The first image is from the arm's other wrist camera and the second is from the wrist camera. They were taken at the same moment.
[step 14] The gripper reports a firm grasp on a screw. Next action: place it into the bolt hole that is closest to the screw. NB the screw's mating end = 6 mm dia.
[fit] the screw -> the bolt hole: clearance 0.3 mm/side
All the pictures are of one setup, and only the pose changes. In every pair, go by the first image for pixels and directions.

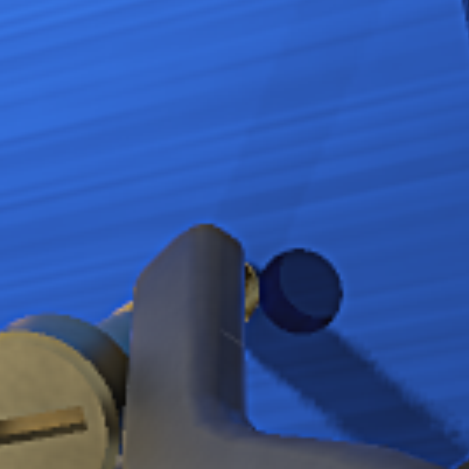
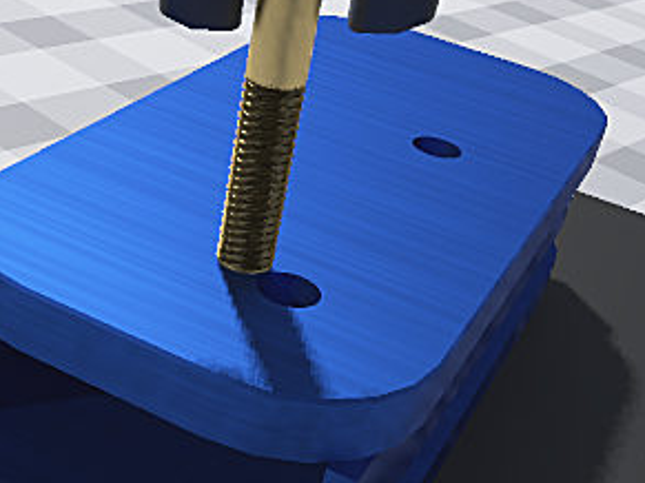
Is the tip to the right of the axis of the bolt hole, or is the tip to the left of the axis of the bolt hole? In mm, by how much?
left, 6 mm

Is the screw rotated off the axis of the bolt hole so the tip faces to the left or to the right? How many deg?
right, 1.6 degrees

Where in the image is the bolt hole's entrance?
(299, 292)

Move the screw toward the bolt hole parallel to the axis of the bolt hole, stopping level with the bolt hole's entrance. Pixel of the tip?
(225, 288)

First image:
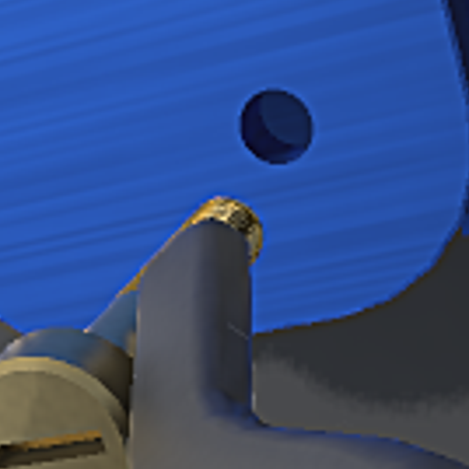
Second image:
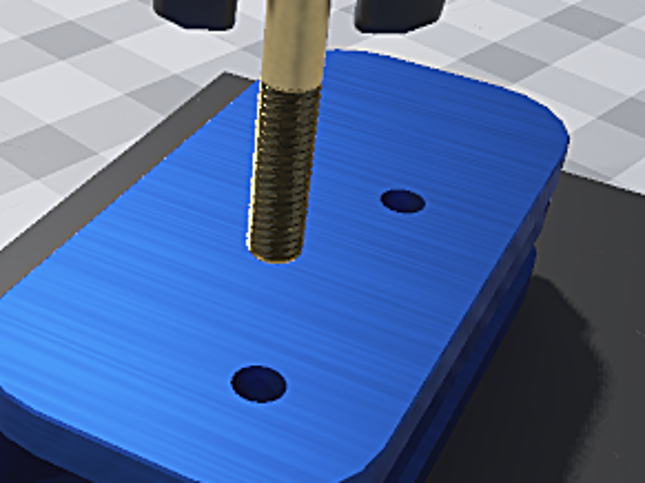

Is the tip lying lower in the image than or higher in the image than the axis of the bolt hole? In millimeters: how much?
lower, 3 mm

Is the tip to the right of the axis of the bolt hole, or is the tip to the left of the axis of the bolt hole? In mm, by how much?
right, 2 mm

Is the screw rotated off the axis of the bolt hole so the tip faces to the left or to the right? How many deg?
left, 0.3 degrees

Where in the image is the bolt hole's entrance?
(276, 127)

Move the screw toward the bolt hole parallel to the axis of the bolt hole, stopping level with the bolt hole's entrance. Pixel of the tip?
(299, 159)

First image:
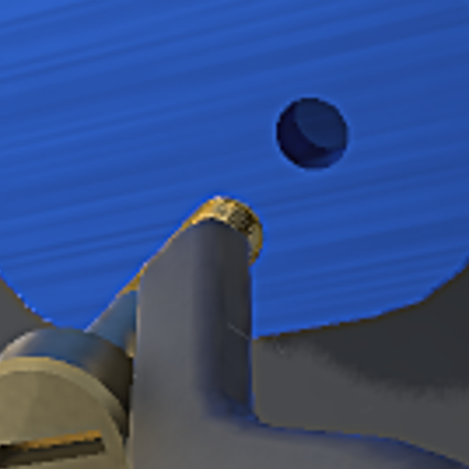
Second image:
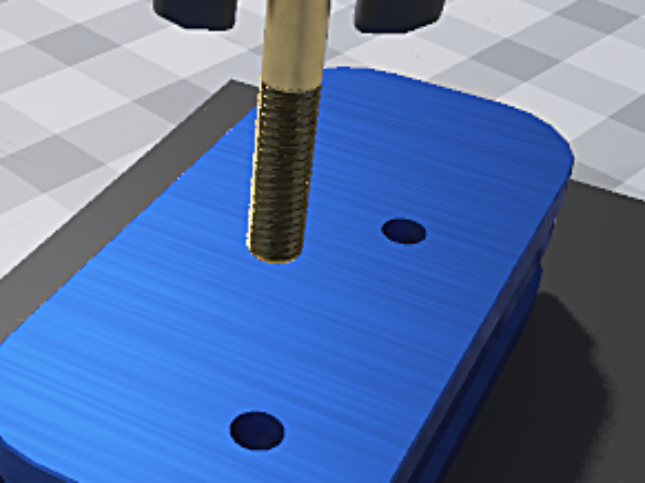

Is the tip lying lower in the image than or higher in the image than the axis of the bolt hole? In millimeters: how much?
0 mm

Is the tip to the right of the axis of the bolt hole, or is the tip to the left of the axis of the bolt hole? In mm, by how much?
0 mm

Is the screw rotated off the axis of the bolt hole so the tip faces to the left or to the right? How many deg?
0.0 degrees

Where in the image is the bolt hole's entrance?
(312, 134)

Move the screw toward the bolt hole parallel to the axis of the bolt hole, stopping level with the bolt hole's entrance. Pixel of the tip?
(312, 134)

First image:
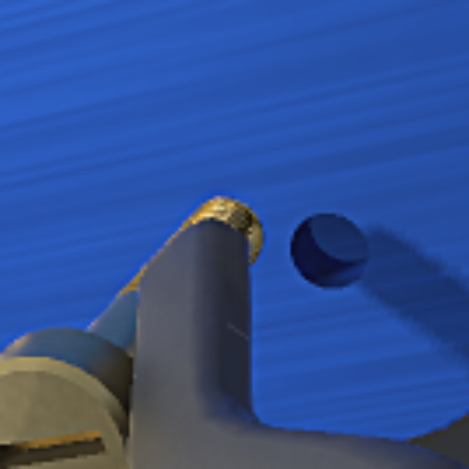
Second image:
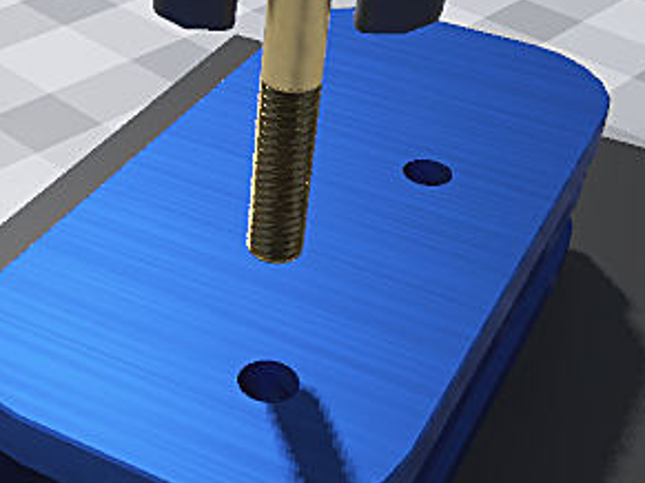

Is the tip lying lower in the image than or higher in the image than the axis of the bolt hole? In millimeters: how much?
higher, 5 mm

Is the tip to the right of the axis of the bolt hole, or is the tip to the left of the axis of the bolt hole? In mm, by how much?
left, 5 mm

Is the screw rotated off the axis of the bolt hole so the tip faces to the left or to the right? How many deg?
0.0 degrees

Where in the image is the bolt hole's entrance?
(329, 251)

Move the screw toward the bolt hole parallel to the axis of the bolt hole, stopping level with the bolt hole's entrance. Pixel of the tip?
(268, 185)

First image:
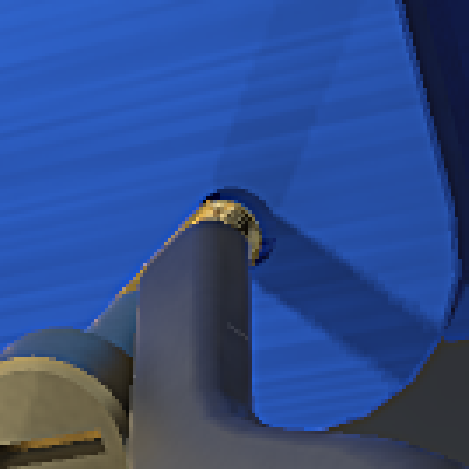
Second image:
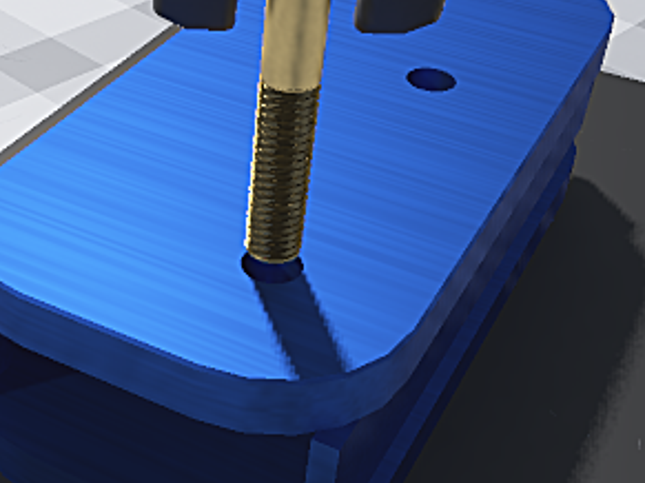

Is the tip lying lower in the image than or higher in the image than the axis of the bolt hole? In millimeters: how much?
0 mm

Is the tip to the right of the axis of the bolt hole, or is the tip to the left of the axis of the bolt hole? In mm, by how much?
0 mm

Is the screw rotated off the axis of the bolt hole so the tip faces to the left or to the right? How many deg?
left, 0.2 degrees

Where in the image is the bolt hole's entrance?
(235, 228)

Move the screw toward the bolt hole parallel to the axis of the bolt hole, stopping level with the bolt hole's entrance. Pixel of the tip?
(233, 226)
